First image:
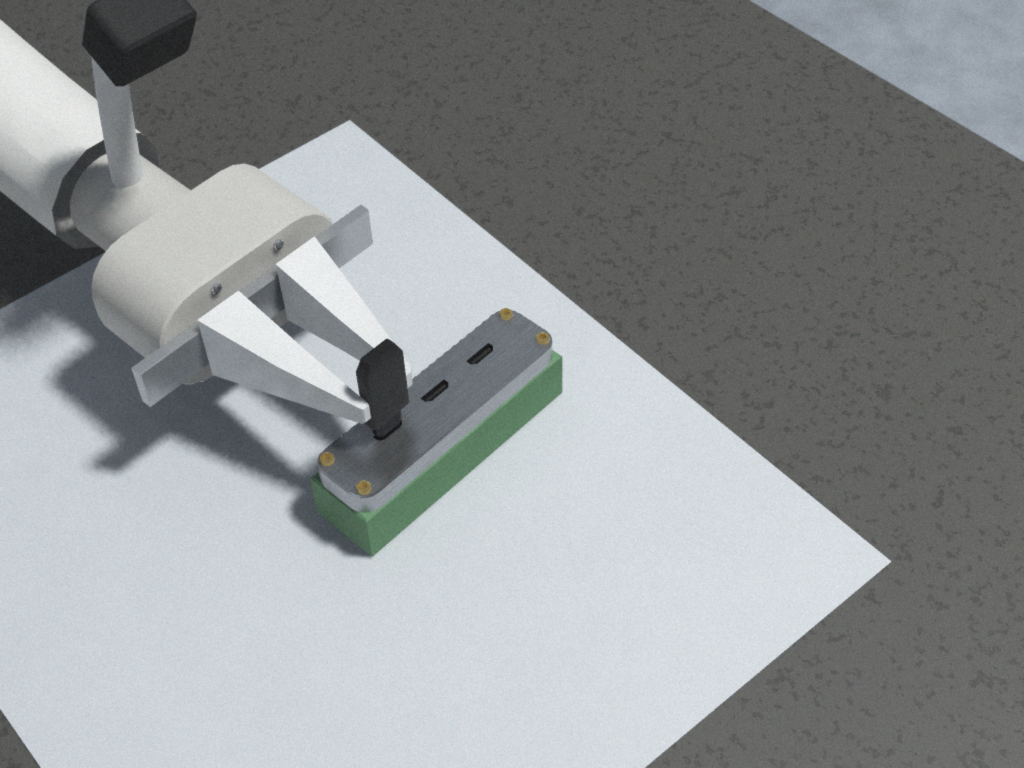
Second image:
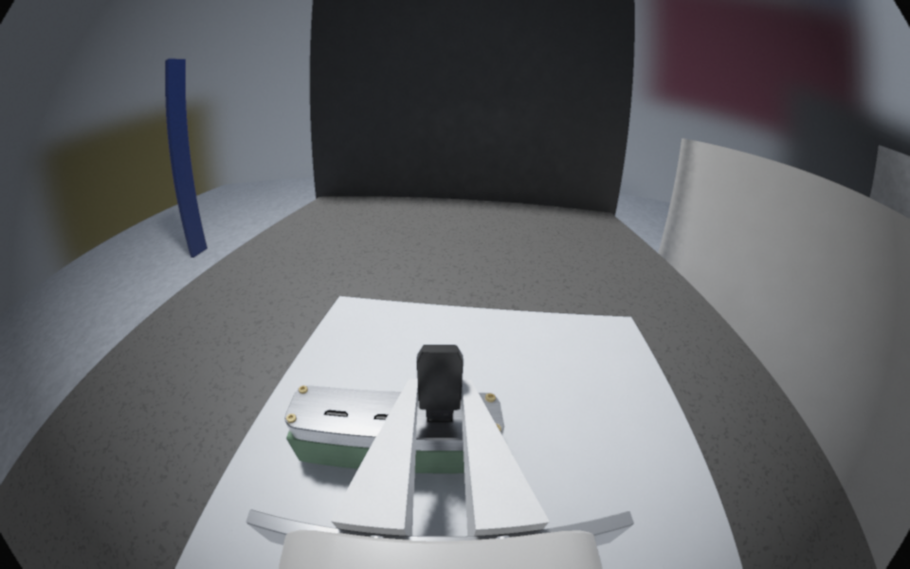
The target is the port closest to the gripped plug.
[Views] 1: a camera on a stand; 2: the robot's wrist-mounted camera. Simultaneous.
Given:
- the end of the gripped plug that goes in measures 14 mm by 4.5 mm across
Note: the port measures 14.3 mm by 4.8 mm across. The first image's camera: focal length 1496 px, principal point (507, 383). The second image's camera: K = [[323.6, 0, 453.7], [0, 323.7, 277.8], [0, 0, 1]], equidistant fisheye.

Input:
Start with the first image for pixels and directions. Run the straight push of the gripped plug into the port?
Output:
Yes. It's lined up and straight, so slide it straight in.
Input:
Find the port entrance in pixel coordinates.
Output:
(389, 429)
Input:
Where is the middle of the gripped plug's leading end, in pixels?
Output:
(388, 426)
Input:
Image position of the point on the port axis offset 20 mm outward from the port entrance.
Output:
(384, 399)
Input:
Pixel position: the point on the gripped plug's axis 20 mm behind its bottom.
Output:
(384, 395)
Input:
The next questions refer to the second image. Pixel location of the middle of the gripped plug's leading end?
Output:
(439, 416)
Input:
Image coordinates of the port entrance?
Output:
(439, 418)
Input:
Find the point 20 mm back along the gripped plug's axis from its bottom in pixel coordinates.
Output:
(439, 390)
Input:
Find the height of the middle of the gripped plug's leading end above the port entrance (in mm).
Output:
2.3 mm
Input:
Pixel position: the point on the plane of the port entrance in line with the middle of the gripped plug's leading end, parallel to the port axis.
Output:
(439, 418)
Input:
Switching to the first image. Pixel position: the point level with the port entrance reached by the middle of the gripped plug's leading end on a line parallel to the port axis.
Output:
(389, 429)
